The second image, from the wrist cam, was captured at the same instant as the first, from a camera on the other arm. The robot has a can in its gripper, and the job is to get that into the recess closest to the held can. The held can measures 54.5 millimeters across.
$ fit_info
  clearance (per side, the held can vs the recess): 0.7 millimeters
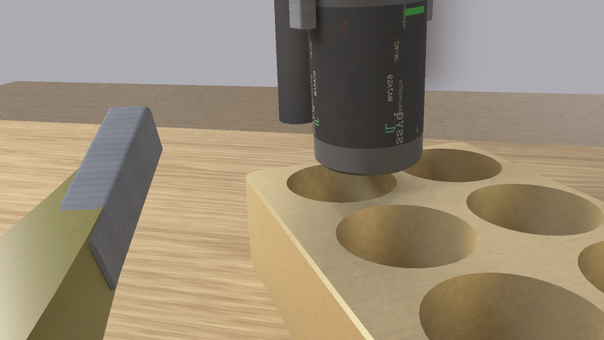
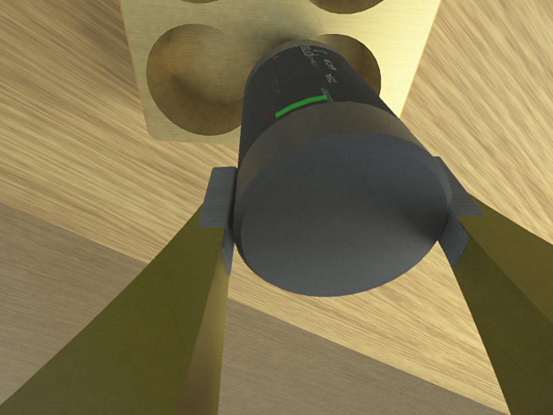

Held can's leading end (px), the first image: [367, 156]
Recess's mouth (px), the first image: [341, 180]
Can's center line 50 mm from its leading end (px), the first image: [366, 57]
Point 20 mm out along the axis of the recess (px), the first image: [341, 143]
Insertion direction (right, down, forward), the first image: [0.03, 0.94, 0.34]
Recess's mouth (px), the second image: [326, 94]
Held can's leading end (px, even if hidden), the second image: [299, 100]
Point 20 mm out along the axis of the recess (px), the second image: [331, 110]
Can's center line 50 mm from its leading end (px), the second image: [314, 150]
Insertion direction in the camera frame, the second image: [0.00, -0.65, 0.76]
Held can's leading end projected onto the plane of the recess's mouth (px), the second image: [297, 92]
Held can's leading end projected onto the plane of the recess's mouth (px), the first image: [367, 176]

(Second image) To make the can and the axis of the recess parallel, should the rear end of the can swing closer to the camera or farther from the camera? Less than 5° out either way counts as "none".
none

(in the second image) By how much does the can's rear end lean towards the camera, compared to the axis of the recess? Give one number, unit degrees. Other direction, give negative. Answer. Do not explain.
1

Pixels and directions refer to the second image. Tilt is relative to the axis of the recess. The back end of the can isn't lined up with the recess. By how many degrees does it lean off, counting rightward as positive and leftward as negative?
+3°

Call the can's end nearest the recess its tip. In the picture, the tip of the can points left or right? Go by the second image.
left

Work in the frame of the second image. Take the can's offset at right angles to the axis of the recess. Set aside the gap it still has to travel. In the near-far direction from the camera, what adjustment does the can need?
Move it farther from the camera.

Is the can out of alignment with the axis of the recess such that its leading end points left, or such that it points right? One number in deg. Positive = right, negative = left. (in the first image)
1
